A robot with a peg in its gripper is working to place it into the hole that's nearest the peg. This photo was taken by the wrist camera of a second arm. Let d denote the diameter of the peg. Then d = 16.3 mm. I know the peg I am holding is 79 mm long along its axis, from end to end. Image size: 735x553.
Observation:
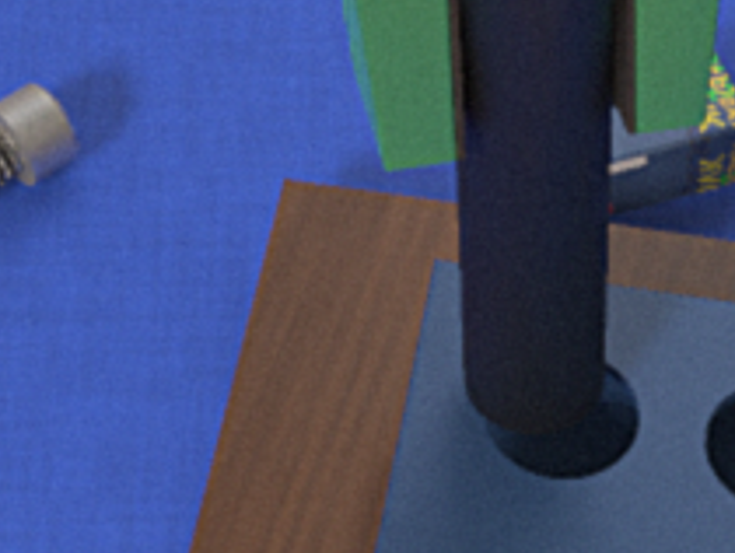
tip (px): [533, 376]
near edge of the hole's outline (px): [556, 479]
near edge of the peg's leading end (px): [528, 434]
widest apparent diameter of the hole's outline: 156 px
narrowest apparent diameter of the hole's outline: 130 px
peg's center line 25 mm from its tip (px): [533, 239]
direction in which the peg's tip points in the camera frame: [0.08, 0.67, 0.74]
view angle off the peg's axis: 36 degrees
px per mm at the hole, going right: 8.7
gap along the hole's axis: 1.8 mm
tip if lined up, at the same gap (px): [562, 404]
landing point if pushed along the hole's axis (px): [533, 385]

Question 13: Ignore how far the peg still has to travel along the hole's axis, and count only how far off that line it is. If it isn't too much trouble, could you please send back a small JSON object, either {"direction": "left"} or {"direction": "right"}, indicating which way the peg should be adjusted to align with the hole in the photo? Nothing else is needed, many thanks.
{"direction": "right"}

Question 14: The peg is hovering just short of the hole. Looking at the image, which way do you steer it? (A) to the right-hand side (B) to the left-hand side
A

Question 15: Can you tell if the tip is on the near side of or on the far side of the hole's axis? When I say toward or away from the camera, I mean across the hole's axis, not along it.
far side

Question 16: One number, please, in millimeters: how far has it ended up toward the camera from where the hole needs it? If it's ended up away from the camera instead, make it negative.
-3.5 mm

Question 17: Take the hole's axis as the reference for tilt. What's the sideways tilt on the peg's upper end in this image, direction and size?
Left, 3°

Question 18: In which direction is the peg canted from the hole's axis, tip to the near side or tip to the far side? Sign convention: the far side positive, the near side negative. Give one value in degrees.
-2
